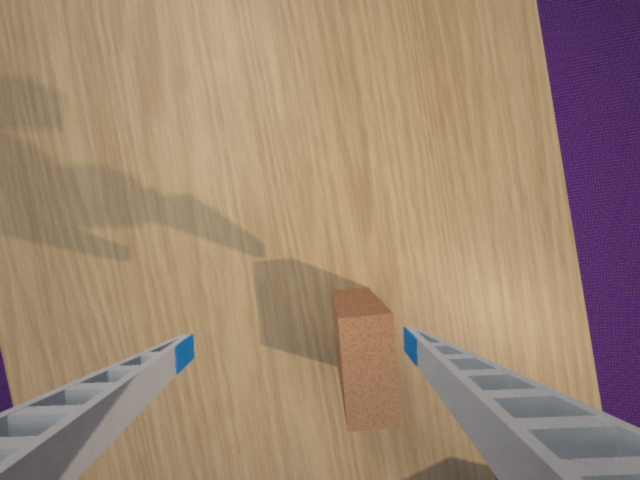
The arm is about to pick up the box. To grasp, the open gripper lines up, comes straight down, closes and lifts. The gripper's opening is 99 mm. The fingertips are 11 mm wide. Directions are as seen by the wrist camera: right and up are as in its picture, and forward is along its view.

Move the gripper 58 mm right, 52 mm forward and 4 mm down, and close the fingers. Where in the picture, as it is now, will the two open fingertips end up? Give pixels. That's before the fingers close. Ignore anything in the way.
(318, 319) and (462, 314)

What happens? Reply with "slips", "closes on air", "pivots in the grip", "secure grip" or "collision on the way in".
secure grip

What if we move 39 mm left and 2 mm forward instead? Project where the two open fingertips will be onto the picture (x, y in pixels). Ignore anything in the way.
(113, 344) and (320, 337)
